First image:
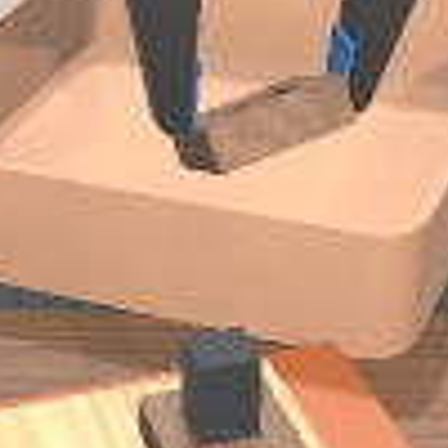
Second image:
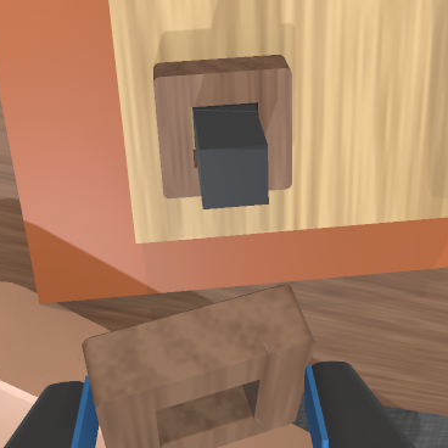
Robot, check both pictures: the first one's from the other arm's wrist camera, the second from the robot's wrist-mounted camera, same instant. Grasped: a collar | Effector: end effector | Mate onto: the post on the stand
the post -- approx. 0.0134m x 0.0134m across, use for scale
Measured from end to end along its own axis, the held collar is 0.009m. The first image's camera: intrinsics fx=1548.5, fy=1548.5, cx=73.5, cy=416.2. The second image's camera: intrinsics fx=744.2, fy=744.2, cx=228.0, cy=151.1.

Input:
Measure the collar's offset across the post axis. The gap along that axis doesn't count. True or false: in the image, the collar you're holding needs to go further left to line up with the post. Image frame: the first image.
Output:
True
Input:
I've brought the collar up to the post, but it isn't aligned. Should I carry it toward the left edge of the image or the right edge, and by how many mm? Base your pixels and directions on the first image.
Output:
The left edge, 8.2 mm
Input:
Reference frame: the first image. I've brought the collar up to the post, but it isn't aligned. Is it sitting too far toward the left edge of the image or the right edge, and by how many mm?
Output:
The right edge, 8.2 mm
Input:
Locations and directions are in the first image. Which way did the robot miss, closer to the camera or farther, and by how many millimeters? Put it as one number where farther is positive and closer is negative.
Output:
+10.5 mm
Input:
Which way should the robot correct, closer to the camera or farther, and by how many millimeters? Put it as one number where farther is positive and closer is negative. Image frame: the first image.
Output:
-10.5 mm
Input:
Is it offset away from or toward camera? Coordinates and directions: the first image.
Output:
Away
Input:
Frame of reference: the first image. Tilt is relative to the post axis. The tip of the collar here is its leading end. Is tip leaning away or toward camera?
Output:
toward
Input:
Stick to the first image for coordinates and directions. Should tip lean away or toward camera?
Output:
away
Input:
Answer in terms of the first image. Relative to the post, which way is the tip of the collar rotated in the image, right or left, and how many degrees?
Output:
Right, 20 degrees
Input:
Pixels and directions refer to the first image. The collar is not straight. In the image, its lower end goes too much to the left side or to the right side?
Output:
right
